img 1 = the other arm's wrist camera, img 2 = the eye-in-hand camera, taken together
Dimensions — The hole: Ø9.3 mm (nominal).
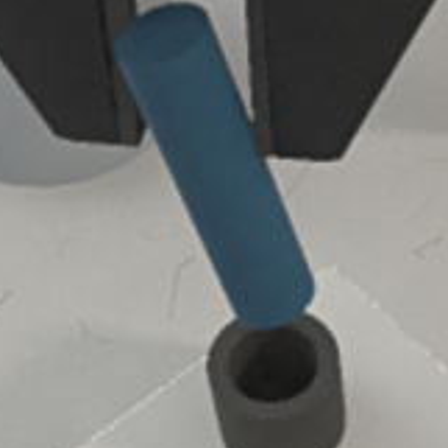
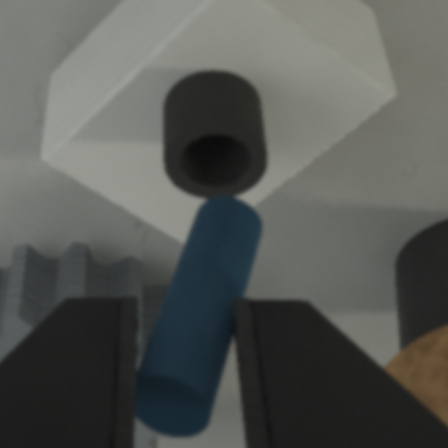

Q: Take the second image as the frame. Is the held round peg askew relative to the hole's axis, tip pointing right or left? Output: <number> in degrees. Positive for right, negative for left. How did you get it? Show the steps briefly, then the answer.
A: Tip at (228, 224)
30 mm back along its center line: (170, 401)
If it were straight, that would be at (245, 440)
The difference has a component of 70.8 px left
At about 10.12 px/mm, that's 70.8 / 10.12 = 7.0 mm
Its rear end leans asin(7.0 / 30) = 13° that way, so its tip points right
Final answer: 13
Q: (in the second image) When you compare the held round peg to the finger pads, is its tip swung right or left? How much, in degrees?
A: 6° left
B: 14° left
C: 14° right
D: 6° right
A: C
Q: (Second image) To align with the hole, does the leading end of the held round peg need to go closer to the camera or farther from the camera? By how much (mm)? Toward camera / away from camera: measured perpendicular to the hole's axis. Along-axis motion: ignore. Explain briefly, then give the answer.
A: The second image: tip at (228, 224), hole at (215, 162)
The first image: tip at (274, 296), hole at (273, 361)
Let g be the gap along the axis, d the offset away from the second image's camera, and s the offset to the right in the second image
s ≈ 1.1 mm
In the second image it looks 7.6 mm out along the axis: 0.68 g + 0.74 d = 7.6
In the first image it looks 6.1 mm out along the axis: 0.56 g - 0.81 d - 0.19 s = 6.1
Solving: g = 11.2 mm, d = 0.0 mm
Final answer: 0.0 mm
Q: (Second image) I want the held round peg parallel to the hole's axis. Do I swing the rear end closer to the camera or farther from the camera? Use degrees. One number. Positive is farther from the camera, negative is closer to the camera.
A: 10
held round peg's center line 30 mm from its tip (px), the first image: (164, 41)
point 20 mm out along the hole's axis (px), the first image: (253, 239)
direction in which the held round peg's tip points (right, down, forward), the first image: [0.29, 0.65, 0.70]
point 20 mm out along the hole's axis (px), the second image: (223, 279)
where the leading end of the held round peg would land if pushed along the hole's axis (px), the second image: (224, 162)
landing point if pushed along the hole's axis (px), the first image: (284, 362)
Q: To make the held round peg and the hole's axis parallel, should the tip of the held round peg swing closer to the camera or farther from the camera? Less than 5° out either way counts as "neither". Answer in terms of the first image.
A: farther
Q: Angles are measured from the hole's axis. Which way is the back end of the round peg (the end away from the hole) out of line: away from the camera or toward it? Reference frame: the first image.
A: Away from the camera
